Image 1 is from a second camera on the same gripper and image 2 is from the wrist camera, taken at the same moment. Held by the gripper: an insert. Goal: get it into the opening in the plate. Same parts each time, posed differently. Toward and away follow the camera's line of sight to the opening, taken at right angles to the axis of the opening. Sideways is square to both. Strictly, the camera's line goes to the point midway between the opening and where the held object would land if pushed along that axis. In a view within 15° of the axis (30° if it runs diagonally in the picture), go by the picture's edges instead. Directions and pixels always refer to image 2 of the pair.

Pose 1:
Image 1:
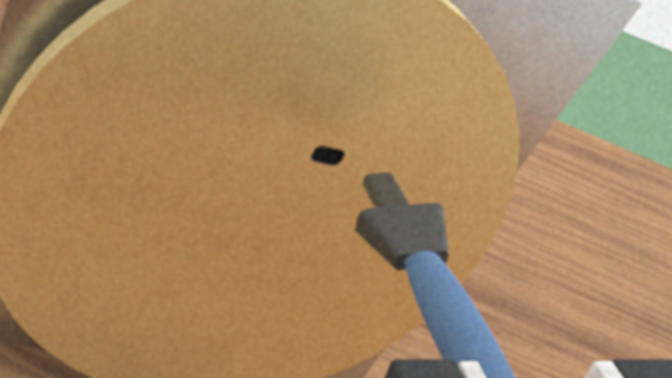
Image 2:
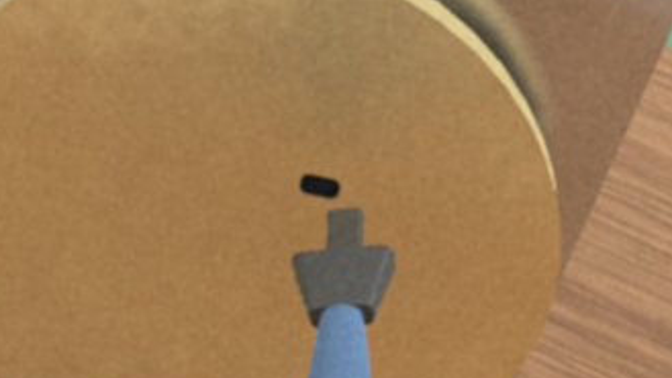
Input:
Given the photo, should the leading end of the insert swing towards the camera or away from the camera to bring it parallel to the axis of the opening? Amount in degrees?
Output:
0 degrees
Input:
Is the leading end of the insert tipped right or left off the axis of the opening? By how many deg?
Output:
1 degree left
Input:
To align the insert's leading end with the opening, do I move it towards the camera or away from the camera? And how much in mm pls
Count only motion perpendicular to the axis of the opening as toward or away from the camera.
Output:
3.4 mm away

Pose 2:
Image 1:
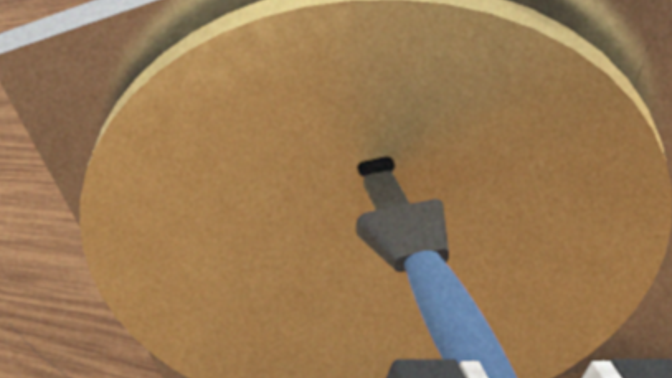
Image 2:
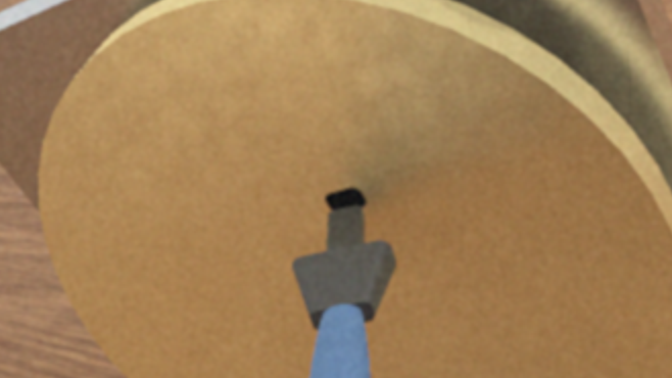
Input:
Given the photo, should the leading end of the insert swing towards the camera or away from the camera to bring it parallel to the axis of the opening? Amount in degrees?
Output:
12 degrees towards
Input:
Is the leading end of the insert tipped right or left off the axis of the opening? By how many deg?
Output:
13 degrees left
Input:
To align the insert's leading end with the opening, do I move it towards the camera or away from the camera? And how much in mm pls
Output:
0.7 mm towards

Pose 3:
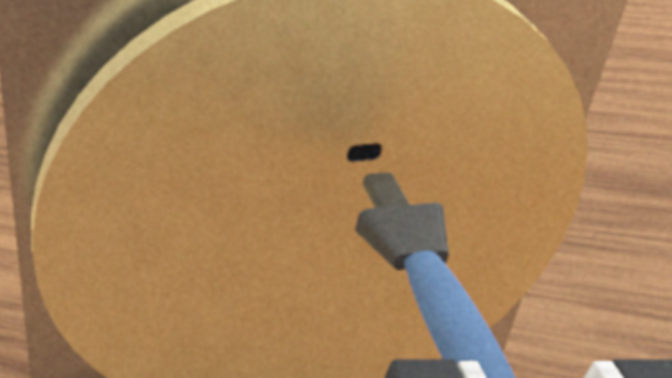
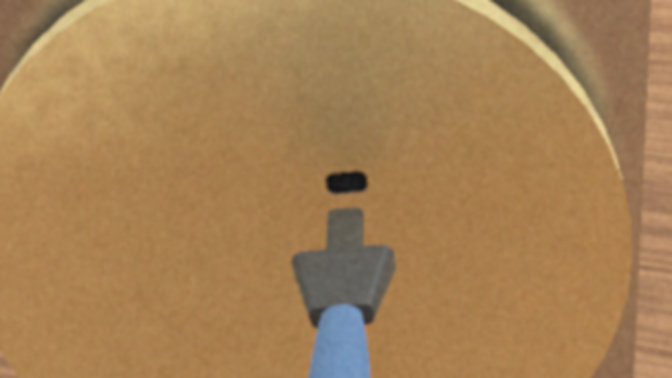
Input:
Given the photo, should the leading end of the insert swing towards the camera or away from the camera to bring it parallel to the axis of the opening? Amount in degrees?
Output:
0 degrees
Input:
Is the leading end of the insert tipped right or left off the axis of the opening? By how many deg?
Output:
0 degrees
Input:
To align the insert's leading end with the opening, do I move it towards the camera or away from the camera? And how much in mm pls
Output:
0.3 mm towards
